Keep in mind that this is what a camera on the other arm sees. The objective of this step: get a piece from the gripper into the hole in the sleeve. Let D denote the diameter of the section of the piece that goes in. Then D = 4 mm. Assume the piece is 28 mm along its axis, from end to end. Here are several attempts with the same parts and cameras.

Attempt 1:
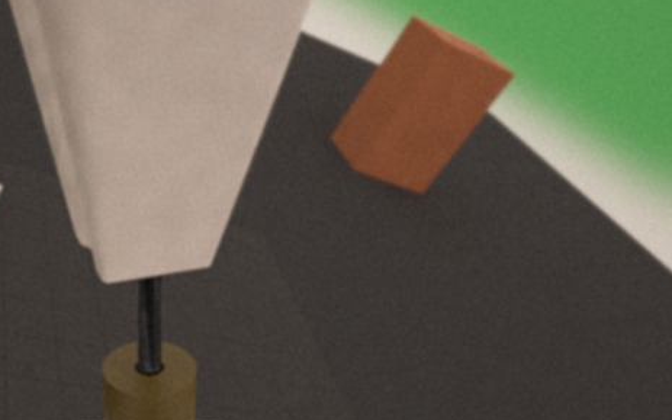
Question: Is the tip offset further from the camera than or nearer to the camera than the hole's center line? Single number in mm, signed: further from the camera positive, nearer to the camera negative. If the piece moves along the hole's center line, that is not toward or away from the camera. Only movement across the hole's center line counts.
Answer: 0.0
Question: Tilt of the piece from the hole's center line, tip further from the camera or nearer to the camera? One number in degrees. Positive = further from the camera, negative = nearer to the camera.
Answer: 0
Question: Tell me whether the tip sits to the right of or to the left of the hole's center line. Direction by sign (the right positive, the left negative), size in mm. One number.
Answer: 0.0
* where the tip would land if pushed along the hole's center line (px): (149, 367)

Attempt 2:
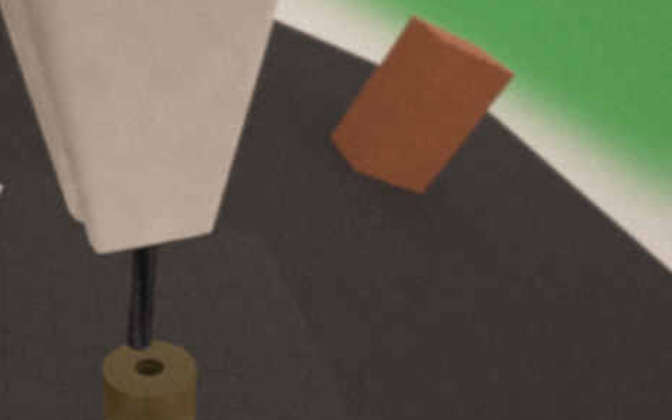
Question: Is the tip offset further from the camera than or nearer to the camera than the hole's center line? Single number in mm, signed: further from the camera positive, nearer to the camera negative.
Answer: -3.0
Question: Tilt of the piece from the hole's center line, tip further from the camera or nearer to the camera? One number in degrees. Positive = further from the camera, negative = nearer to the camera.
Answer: 1
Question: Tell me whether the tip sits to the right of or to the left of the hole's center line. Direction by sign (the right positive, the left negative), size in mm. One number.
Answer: -1.6
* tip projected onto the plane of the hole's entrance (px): (139, 378)

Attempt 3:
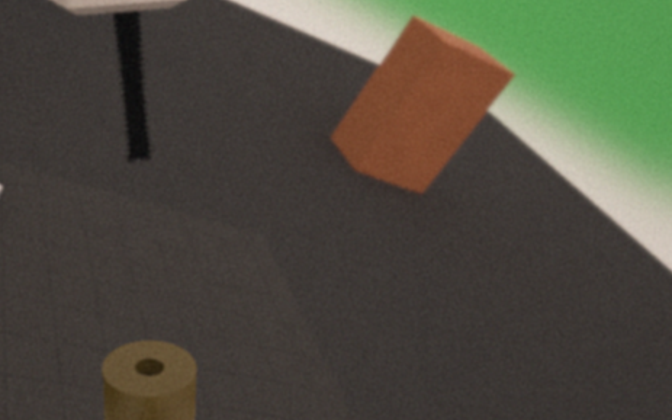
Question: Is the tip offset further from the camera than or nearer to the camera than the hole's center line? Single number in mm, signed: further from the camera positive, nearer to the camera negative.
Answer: -0.9
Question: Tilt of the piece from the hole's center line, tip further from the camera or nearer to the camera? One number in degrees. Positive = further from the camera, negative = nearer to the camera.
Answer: -14
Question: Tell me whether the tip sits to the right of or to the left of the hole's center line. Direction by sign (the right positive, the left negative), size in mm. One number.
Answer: -1.3
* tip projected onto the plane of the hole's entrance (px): (141, 370)

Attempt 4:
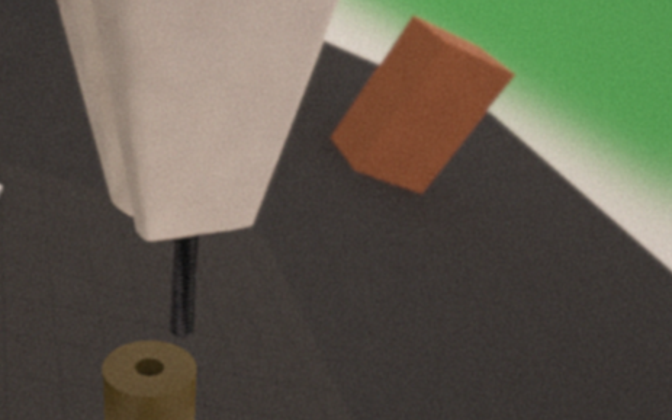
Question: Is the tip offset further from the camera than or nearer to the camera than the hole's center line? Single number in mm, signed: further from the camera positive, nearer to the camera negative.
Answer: 1.6
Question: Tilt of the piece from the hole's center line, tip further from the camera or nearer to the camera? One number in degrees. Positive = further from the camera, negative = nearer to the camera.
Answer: 2
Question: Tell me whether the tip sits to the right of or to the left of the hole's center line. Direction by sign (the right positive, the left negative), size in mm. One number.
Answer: 5.1
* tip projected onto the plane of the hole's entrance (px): (181, 361)

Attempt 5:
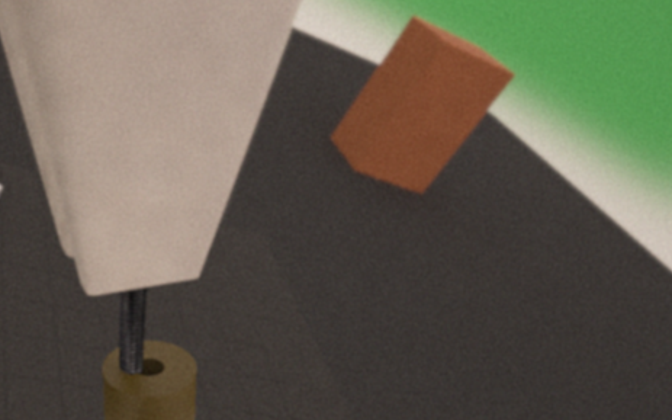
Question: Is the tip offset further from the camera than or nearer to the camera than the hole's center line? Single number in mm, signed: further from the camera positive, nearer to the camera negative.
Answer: -0.3
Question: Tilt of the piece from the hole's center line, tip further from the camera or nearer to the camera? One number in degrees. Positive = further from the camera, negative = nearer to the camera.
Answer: 7
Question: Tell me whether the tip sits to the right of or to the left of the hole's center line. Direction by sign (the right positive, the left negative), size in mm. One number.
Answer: -3.0
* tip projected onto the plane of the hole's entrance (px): (130, 368)

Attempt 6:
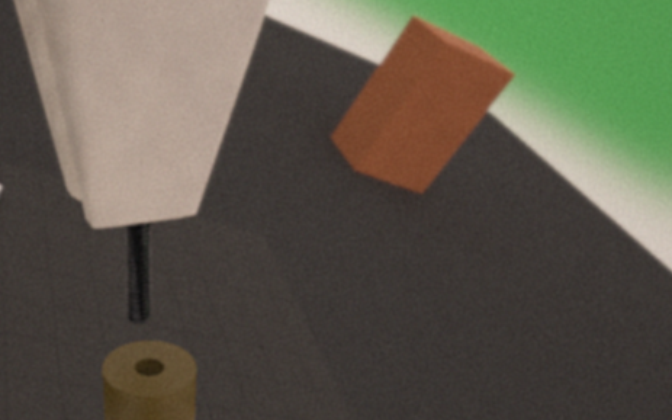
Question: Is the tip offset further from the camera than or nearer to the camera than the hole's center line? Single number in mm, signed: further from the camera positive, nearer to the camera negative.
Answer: 6.4
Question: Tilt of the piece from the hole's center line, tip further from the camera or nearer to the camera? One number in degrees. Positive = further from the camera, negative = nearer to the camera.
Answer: 0
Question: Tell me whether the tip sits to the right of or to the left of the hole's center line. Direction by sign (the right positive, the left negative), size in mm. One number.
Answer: -1.7
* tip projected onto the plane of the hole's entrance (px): (138, 344)

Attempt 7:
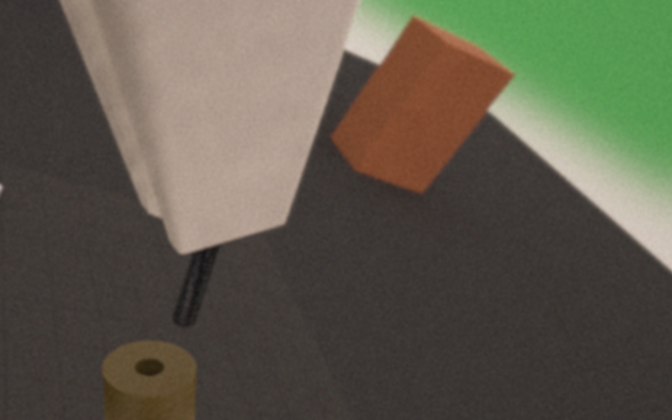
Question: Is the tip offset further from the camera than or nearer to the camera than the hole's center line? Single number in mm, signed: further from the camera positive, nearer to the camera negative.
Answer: 3.8
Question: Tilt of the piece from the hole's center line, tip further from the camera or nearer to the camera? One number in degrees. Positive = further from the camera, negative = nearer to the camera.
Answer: 7
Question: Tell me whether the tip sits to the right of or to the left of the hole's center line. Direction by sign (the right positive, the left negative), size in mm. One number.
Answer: 5.3
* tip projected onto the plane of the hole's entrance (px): (182, 353)

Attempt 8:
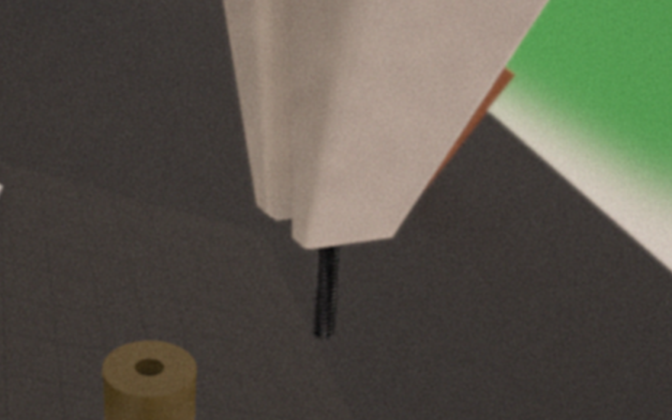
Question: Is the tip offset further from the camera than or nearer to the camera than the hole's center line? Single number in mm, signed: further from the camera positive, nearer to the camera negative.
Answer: 13.7
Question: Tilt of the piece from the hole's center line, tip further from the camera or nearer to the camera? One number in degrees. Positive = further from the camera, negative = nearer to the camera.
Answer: -2
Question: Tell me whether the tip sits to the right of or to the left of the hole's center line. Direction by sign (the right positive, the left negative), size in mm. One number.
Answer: 28.4
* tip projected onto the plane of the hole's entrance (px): (323, 335)
